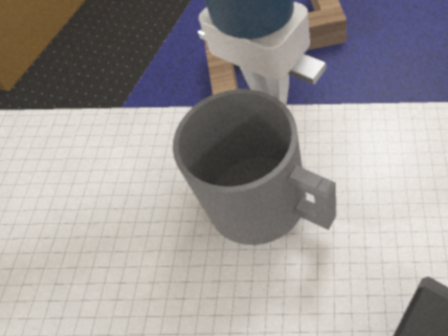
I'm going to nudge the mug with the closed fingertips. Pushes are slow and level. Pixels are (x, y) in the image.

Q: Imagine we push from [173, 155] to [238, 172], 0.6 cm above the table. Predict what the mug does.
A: It slides, and turns clockwise by about 10° (seen from above).
